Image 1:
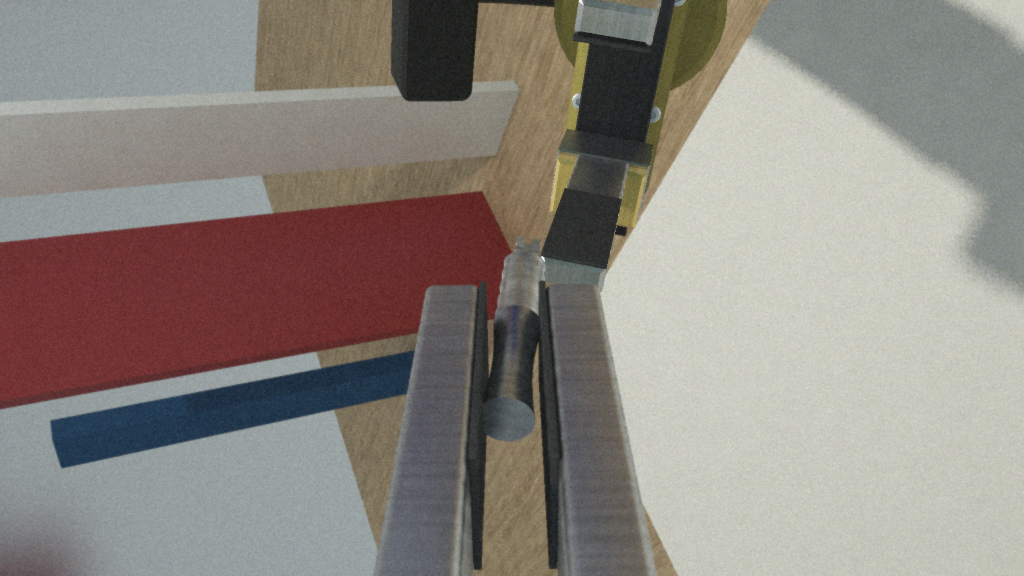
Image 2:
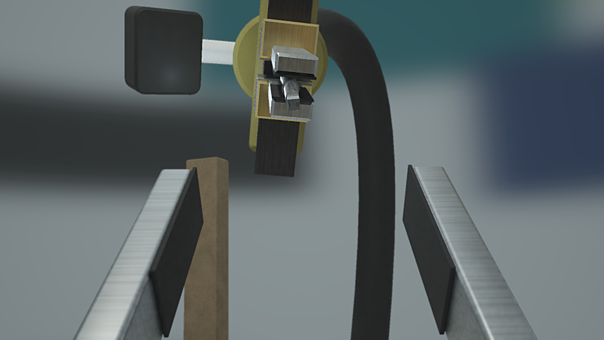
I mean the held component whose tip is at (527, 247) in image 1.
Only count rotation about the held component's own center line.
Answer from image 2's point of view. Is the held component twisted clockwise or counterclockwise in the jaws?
counterclockwise
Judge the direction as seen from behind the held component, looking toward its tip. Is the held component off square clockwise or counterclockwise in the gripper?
clockwise
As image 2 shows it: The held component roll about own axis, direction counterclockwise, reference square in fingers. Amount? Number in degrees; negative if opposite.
11
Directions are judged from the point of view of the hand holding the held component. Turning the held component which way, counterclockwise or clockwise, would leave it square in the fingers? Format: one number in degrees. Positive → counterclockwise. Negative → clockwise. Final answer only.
11
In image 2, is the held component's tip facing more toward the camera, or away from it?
toward
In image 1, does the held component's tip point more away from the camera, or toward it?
away
